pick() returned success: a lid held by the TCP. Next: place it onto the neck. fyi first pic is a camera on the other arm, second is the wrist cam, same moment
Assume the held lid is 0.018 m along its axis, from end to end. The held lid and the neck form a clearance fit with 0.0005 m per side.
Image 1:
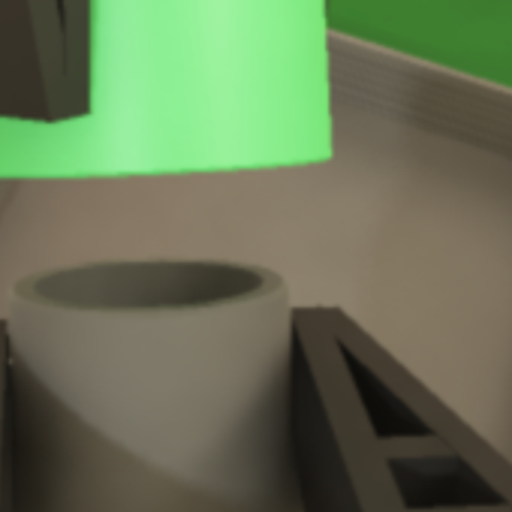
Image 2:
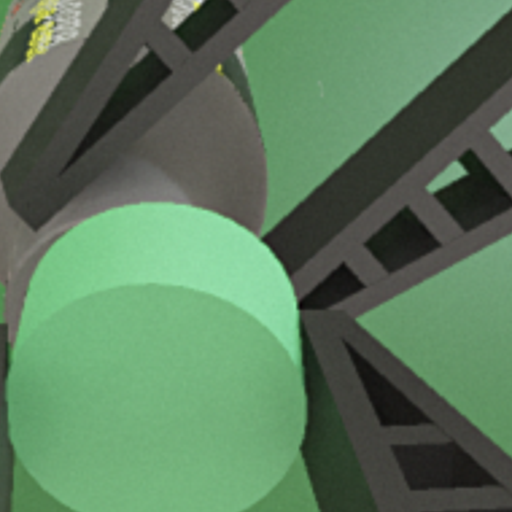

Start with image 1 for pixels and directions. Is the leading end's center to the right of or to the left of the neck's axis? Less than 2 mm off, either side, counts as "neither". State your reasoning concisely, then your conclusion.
Leading end at (156,166), neck at (148,282)
Gap along the axis ≈ 12.6 mm
Pushed straight on, it lands at (160,299)
Its miss has a component of 11.9 px to the right
Scale that way ≈ 10.31 px/mm
Offset = 11.9 / 10.31 = 1.2 mm
Answer: neither

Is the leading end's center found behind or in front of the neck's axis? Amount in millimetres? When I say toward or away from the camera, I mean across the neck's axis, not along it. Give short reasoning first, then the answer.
Image 1: leading end at (156,166), neck at (148,282)
Image 2: leading end at (160,322), neck at (112,316)
Let g be the gap along the axis, d the offset away from image 1's camera, and s the offset to the right in image 1
s ≈ 1.2 mm
In image 1 it looks 10.7 mm out along the axis: 0.98 g + 0.19 d = 10.7
In image 2 it looks 5.7 mm across the axis (right is positive): -0.77 d - 0.64 s = 5.7
Solving: g = 12.5 mm, d = -8.4 mm
Answer: in front, 8.4 mm

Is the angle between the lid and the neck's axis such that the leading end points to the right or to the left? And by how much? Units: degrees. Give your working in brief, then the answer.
Leading end at (156,166)
10 mm back along its center line: (151,59)
If it were straight, that would be at (153,59)
The difference has a component of 2.1 px to the left
At about 10.76 px/mm, that's 2.1 / 10.76 = 0.2 mm
Its back end leans asin(0.2 / 10) = 1° that way, so its leading end points to the right
Answer: right, 1°
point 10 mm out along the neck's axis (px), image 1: (145,183)
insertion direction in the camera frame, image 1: [0.03, 0.99, 0.11]
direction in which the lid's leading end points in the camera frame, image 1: [0.05, 1.00, 0.03]
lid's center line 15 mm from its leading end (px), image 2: (155,397)
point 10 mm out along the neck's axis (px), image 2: (111,355)
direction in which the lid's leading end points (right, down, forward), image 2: [0.05, -0.44, 0.90]
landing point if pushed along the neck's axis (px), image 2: (158,274)

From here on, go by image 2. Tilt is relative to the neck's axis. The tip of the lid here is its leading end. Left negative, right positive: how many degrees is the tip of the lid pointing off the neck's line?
3°

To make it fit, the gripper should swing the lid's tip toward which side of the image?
Left
